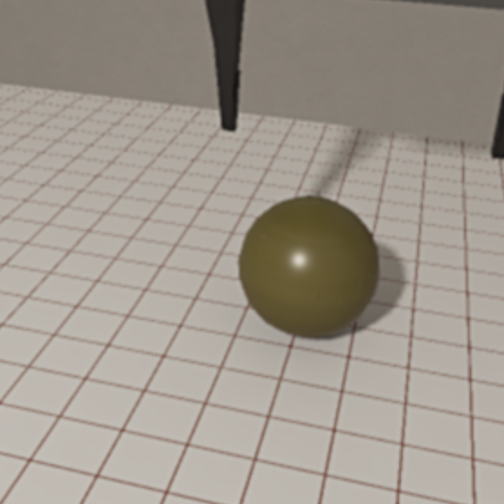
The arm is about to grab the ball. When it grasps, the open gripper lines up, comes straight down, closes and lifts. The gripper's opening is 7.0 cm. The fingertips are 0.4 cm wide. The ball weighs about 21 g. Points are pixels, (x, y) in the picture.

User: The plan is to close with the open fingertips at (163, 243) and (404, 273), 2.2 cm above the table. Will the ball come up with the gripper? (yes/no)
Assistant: yes
